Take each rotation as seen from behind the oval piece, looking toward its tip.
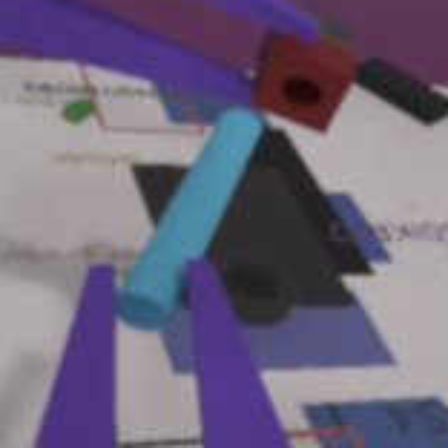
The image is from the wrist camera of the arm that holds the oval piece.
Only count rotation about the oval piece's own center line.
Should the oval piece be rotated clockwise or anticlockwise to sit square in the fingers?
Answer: anticlockwise
